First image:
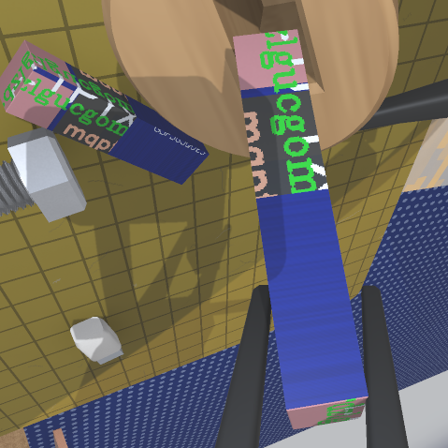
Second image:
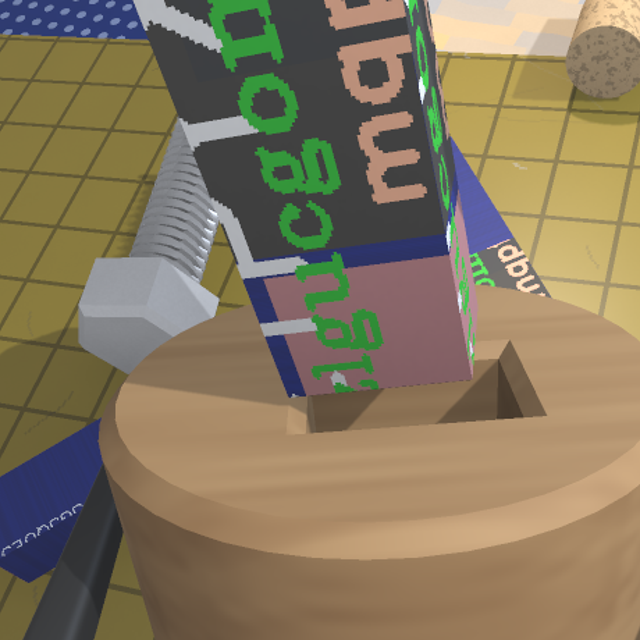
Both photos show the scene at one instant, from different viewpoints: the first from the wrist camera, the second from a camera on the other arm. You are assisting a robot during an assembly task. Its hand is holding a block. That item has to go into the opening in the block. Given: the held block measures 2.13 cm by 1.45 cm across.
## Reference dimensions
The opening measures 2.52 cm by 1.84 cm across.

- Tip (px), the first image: (269, 69)
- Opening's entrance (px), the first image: (267, 48)
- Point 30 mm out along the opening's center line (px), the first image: (253, 139)
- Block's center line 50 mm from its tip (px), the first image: (300, 253)
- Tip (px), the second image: (386, 352)
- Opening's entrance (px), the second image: (409, 382)
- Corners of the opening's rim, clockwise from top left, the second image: (307, 358), (498, 345), (527, 409), (303, 425)
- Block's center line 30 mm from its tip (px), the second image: (315, 85)
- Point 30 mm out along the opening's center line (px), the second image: (398, 111)
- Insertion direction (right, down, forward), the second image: [0.03, 0.83, 0.55]
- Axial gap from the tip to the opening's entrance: 4.2 mm
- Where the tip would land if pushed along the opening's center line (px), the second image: (388, 384)
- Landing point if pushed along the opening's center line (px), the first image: (271, 58)
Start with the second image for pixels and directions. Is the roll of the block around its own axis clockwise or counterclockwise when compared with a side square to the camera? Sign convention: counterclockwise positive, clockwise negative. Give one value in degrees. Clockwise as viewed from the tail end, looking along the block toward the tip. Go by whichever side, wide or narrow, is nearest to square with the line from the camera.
-16
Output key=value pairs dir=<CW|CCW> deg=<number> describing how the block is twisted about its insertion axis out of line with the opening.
dir=CW deg=12
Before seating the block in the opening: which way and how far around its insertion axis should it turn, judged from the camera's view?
counterclockwise 12°
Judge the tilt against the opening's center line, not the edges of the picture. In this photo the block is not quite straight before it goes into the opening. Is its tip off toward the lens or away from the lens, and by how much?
Away from the lens, 11°
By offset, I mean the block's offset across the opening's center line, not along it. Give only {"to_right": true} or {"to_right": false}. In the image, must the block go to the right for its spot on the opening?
{"to_right": true}
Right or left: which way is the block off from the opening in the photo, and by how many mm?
Left, 2.6 mm
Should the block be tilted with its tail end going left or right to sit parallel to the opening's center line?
Right
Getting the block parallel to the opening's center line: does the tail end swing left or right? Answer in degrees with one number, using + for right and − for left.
10
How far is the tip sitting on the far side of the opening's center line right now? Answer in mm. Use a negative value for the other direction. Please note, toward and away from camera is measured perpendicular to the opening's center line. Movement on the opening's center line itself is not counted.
-0.3
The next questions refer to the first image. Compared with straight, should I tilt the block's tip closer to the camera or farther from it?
Farther from the camera.
